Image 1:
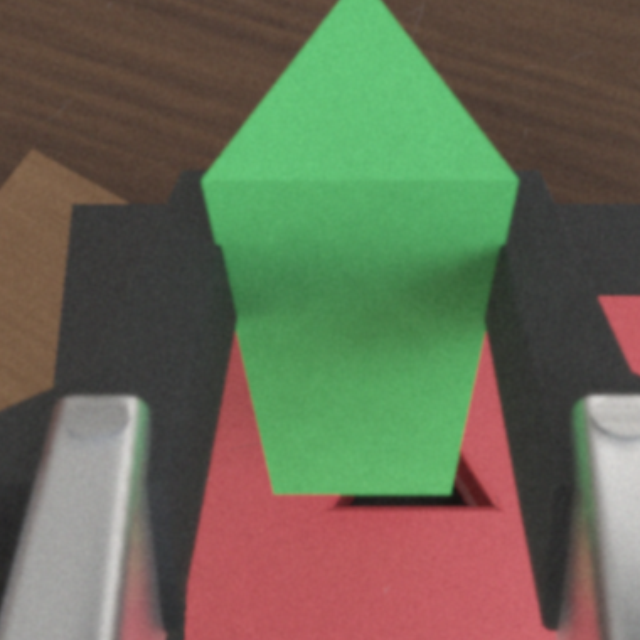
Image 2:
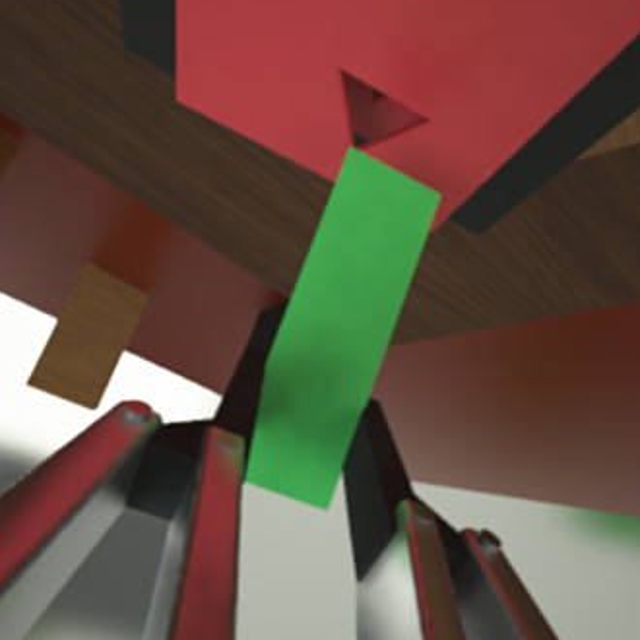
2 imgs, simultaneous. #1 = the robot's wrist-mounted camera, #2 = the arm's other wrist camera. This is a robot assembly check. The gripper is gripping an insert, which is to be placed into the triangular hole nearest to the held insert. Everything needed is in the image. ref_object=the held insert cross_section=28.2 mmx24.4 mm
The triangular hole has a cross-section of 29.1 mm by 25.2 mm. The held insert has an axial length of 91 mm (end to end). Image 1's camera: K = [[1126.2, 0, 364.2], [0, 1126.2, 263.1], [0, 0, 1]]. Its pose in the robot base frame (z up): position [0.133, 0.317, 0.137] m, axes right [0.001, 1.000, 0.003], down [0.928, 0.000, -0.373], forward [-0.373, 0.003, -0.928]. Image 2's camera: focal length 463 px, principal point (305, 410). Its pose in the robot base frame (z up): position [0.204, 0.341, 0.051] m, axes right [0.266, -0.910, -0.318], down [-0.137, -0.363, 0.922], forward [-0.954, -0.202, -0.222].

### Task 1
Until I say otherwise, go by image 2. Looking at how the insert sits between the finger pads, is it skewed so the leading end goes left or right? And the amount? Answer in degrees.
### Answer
0 degrees
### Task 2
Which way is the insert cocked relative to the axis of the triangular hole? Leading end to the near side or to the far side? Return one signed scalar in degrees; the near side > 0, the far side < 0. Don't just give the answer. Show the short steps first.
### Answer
Leading end at (384, 186)
50 mm back along its center line: (325, 346)
If it were straight, that would be at (331, 340)
The difference has a component of 8.5 px to the far side
At about 1.38 px/mm, that's 8.5 / 1.38 = 6.2 mm
Its back end leans asin(6.2 / 50) = 7° that way, so its leading end points to the near side
=> 7
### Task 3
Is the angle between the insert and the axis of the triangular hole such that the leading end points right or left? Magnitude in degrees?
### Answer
1 degree right
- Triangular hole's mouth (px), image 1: (414, 459)
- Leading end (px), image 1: (361, 446)
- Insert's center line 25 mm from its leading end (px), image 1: (361, 386)
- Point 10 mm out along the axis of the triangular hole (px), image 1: (416, 446)
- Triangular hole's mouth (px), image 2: (373, 119)
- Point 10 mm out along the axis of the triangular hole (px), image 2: (363, 146)
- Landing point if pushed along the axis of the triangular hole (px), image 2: (404, 130)
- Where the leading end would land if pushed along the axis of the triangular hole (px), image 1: (361, 471)
